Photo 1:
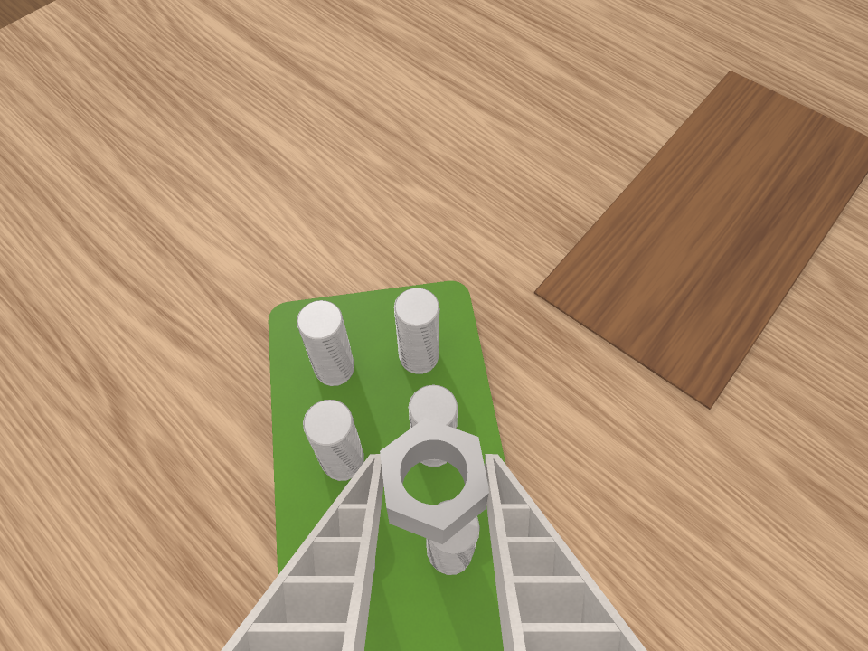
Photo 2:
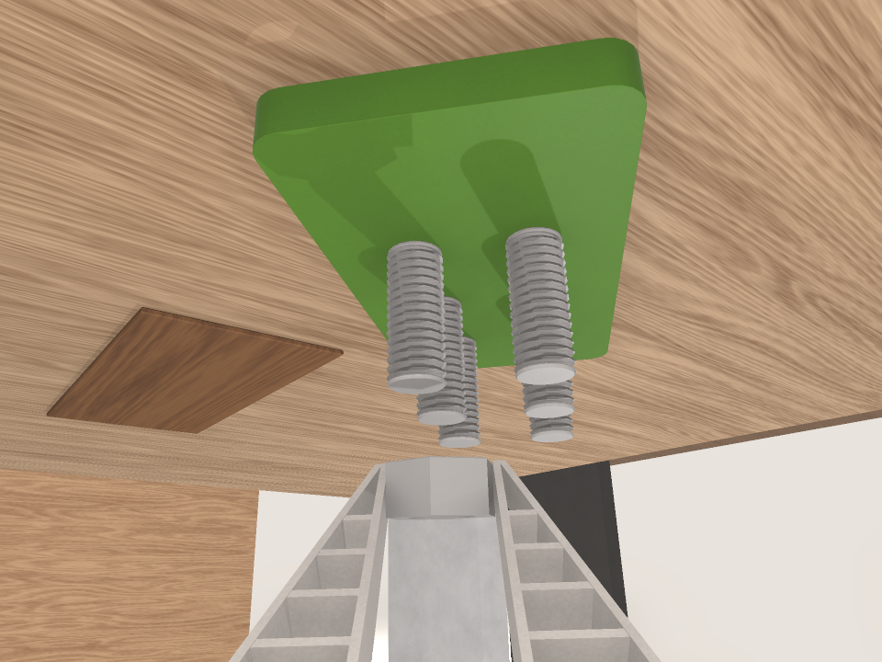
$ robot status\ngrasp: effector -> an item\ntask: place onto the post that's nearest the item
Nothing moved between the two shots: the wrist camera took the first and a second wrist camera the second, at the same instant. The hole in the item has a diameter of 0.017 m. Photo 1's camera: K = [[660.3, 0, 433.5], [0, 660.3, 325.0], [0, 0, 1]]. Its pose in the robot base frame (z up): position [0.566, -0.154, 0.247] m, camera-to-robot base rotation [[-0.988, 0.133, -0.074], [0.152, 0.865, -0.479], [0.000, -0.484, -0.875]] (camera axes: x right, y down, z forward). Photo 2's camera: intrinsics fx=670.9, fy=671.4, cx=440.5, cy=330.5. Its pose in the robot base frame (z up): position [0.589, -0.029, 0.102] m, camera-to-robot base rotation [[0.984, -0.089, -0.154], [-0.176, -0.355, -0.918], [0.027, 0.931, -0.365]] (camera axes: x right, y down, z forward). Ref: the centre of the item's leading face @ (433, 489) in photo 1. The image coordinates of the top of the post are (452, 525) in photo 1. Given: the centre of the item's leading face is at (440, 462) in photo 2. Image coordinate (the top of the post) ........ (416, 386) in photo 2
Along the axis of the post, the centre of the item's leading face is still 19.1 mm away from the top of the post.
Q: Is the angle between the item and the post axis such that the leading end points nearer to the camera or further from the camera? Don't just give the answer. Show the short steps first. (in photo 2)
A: If it were straight, the item would be seen about 80° from end-on
It's seen about 83° from end-on
Its tail end leans 83 - 80 = 3° further from the camera, so its leading end points nearer to the camera
Answer: Nearer

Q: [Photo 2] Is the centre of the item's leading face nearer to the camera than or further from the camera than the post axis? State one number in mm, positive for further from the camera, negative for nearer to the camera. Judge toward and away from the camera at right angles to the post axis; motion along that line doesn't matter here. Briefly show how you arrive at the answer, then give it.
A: Photo 2: leading end at (440, 462), post at (416, 386)
Photo 1: leading end at (433, 489), post at (452, 525)
Let g be the gap along the axis, d the offset away from photo 2's camera, and s the offset to the right in photo 2
s ≈ 5.7 mm
In photo 2 it looks 19.8 mm out along the axis: 0.96 g + 0.29 d = 19.8
In photo 1 it looks 8.7 mm out along the axis: 0.21 g + 0.97 d - 0.09 s = 8.7
Solving: g = 19.0 mm, d = 5.4 mm
Answer: 5.4

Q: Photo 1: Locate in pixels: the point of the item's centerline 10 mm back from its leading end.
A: (433, 476)

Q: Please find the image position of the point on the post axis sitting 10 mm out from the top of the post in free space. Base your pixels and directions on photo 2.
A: (417, 424)

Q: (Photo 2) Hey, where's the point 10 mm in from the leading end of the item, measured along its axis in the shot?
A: (441, 502)

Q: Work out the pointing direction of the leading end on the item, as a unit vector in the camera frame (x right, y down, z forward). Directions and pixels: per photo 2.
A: [-0.02, -0.95, 0.31]

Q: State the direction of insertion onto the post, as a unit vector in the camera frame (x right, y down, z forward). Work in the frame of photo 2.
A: [-0.03, -0.93, 0.36]

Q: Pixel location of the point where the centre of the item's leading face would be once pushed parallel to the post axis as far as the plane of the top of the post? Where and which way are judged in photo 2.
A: (438, 391)

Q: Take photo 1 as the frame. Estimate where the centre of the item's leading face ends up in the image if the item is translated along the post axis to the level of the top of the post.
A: (433, 506)

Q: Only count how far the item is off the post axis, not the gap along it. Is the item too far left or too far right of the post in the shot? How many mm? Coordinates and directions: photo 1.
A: Left, 5.6 mm

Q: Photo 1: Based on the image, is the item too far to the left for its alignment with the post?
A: Yes
